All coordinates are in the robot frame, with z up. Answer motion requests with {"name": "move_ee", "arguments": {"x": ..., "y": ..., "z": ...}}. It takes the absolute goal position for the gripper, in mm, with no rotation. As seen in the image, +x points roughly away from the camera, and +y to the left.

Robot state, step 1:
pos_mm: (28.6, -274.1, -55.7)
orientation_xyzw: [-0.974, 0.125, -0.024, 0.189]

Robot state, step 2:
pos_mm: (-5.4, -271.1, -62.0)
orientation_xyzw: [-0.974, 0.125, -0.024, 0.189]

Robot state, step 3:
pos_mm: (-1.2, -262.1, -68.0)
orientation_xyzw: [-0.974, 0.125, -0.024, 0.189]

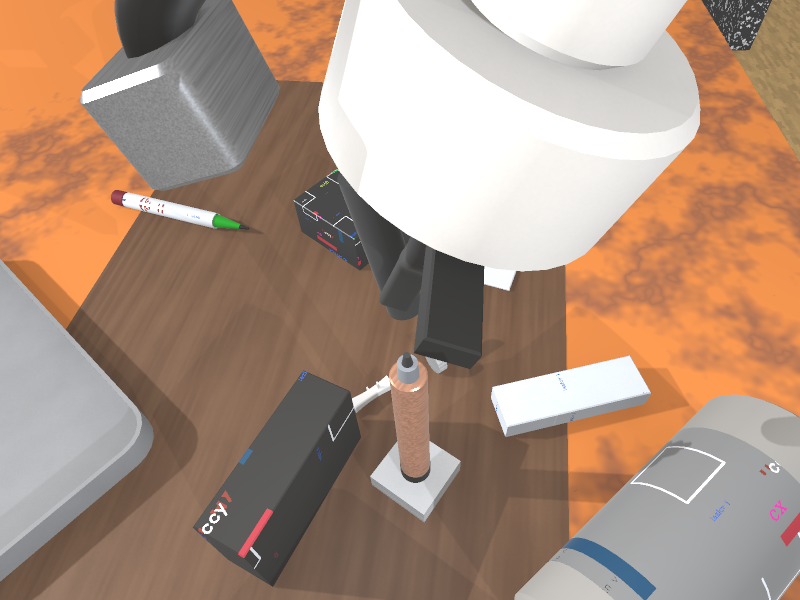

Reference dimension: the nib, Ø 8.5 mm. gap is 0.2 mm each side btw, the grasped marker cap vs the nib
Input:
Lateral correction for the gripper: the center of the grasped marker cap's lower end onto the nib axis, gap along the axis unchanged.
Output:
{"name": "move_ee", "arguments": {"x": -3.3, "y": -261.1, "z": -68.0}}

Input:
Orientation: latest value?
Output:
[-0.974, 0.125, -0.024, 0.189]

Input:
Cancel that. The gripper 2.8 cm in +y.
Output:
{"name": "move_ee", "arguments": {"x": -1.2, "y": -234.1, "z": -68.0}}
